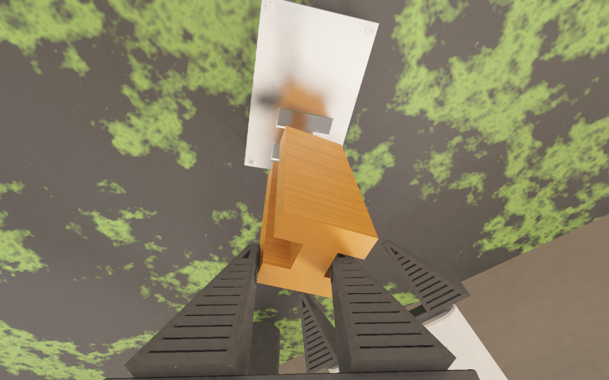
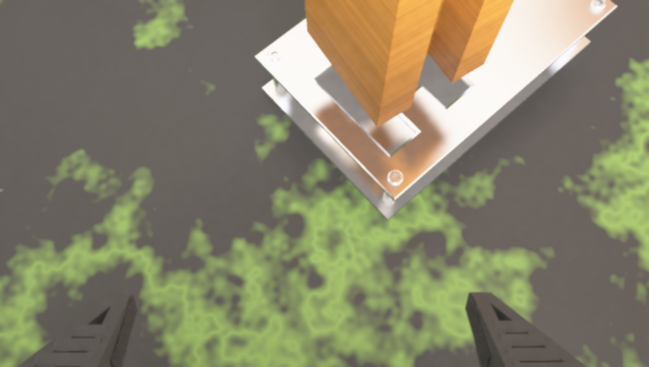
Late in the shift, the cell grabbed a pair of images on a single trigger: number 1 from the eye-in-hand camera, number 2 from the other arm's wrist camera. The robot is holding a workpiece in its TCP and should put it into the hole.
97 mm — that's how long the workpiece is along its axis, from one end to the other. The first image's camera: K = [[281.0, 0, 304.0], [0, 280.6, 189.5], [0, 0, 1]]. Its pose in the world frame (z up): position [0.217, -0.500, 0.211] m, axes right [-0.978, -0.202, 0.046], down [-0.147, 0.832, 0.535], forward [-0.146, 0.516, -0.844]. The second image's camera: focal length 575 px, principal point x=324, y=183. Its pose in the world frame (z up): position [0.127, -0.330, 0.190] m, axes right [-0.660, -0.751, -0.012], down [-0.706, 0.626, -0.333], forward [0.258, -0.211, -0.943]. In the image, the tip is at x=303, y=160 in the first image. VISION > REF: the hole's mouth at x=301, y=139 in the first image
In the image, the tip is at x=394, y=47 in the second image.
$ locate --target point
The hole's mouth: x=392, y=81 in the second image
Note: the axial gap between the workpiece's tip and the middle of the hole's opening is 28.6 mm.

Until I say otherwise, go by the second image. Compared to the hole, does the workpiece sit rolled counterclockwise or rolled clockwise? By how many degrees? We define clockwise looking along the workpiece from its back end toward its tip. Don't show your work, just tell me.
clockwise, 9°

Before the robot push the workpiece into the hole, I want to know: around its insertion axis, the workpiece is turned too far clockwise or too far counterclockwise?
Too far clockwise

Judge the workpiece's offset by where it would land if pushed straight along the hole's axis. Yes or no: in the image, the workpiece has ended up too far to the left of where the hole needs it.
Yes

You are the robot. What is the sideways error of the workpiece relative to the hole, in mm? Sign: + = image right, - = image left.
-1 mm

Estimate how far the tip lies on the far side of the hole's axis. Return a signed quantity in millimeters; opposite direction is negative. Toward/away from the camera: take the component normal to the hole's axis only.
-4

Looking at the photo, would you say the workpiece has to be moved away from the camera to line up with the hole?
Yes

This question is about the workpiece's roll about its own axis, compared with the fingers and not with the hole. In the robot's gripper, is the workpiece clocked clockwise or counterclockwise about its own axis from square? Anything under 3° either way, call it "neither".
clockwise
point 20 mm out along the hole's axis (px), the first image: x=302, y=149
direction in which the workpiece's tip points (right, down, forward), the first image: [-0.05, -0.53, 0.84]
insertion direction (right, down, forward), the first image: [-0.05, -0.53, 0.84]
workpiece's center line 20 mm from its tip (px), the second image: x=401, y=9
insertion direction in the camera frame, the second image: [0.01, 0.33, 0.94]
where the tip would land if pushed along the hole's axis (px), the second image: x=386, y=90
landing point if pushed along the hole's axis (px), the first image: x=302, y=144
